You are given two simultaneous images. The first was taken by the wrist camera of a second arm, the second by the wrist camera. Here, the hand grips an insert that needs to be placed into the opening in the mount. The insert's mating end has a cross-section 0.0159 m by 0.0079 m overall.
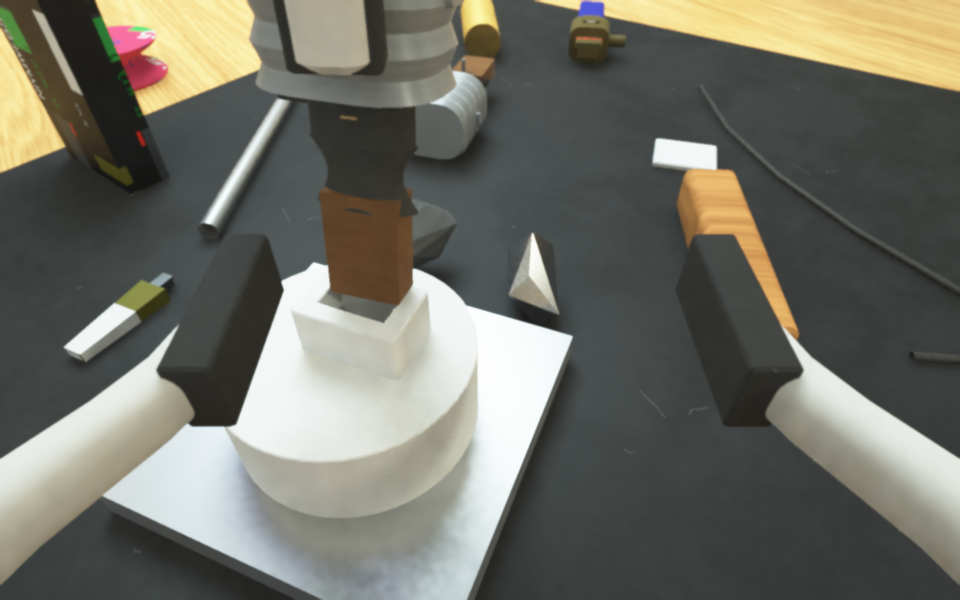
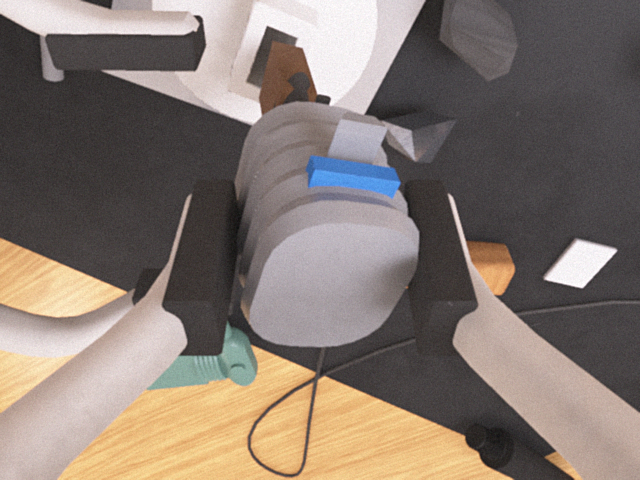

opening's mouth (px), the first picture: (359, 299)
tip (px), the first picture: (372, 289)
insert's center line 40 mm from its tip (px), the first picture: (360, 102)
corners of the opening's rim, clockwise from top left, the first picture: (337, 278), (402, 297), (383, 322), (317, 301)
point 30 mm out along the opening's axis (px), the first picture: (335, 177)
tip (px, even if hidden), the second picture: (279, 71)
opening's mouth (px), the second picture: (271, 61)
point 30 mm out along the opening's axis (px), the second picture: (263, 119)
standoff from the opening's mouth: 0.8 mm
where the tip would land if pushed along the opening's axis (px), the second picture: (280, 70)
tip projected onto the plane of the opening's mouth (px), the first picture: (372, 292)

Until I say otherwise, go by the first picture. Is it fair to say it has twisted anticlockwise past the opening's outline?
Yes

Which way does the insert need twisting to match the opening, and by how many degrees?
Clockwise, 6°

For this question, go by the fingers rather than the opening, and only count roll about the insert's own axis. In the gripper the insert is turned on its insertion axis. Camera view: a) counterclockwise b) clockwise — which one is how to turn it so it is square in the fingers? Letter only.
a

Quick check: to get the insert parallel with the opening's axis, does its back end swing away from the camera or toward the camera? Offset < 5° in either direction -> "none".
toward

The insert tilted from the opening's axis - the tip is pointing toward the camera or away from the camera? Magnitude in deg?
toward, 8°

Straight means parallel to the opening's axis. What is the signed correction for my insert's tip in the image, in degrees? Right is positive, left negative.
5°

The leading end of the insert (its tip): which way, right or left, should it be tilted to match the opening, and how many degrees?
Right, 5°

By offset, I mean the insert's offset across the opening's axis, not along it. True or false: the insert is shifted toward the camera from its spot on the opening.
False

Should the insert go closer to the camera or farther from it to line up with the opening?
Closer

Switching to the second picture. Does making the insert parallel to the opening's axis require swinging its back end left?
yes

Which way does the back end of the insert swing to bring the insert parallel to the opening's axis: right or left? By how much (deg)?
left, 9°
